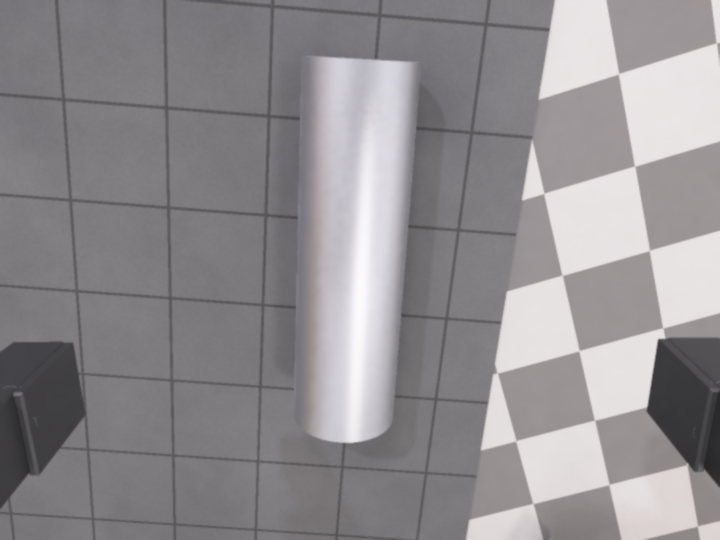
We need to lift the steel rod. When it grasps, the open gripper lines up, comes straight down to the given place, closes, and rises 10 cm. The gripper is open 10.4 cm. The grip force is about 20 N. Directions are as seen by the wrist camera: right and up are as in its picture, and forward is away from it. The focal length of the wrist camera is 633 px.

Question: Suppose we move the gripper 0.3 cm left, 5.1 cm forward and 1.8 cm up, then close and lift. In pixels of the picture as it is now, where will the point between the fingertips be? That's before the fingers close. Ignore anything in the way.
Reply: [353, 275]

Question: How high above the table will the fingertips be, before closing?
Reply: 2.8 cm

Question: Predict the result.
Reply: It slips out of the fingers as they lift.

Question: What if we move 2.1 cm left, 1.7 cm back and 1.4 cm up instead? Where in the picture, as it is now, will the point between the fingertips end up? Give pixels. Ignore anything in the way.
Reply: [230, 304]

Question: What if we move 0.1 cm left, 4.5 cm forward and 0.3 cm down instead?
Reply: [358, 357]

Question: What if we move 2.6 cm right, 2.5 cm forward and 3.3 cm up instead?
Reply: [482, 208]

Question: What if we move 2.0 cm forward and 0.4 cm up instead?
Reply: [364, 341]

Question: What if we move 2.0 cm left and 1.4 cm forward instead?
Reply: [267, 365]
